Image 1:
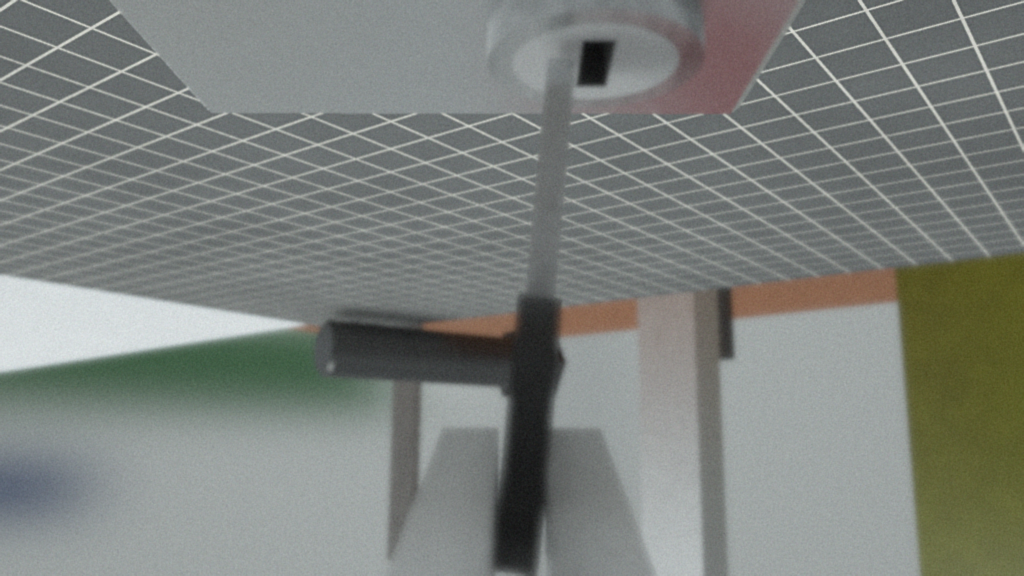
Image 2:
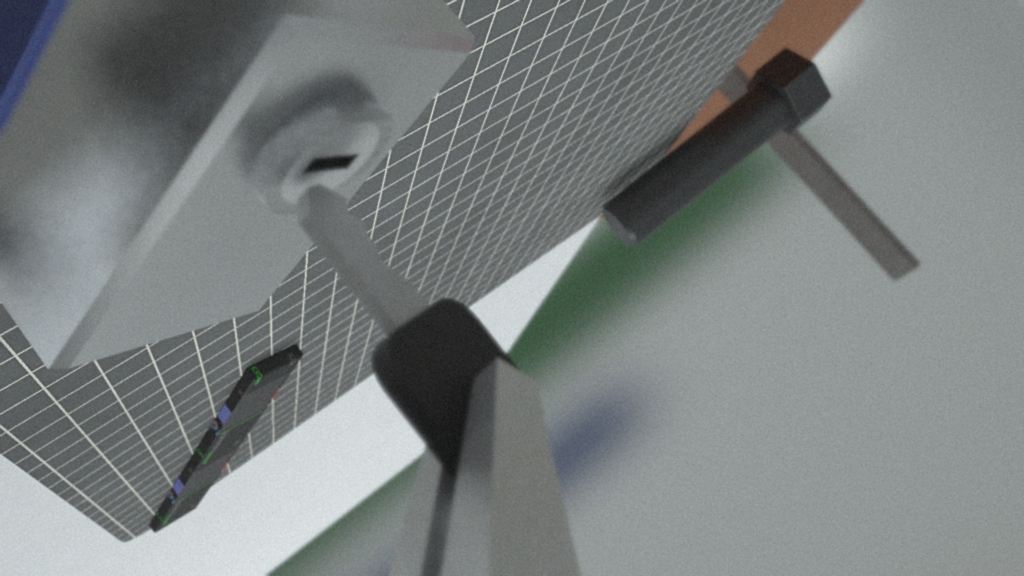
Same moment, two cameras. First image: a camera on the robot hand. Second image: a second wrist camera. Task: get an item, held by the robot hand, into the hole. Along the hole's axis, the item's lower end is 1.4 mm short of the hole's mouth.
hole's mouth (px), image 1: (595, 64)
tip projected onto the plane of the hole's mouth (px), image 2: (301, 182)
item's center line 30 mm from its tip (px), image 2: (463, 387)
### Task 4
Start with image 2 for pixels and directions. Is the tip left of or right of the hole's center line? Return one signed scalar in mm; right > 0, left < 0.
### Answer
-4.2
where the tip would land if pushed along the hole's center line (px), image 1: (560, 48)
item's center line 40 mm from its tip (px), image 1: (515, 553)
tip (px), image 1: (561, 63)
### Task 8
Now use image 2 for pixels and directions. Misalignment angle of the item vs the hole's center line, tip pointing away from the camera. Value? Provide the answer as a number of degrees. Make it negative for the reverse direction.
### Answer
-9
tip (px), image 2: (308, 190)
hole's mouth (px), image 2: (331, 163)
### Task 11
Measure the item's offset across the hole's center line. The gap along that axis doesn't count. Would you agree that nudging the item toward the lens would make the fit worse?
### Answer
Yes
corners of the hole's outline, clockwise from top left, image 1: (582, 39), (616, 39), (606, 86), (575, 86)
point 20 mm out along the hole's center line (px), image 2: (432, 289)
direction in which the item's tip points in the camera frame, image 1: [0.09, -0.99, 0.07]
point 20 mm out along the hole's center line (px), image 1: (598, 291)
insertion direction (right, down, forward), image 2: [-0.63, -0.76, 0.16]
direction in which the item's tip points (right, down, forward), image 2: [-0.62, -0.79, 0.01]
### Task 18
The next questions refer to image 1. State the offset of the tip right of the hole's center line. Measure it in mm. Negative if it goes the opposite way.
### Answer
-2.9
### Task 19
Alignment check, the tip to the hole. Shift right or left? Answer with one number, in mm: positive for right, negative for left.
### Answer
2.9
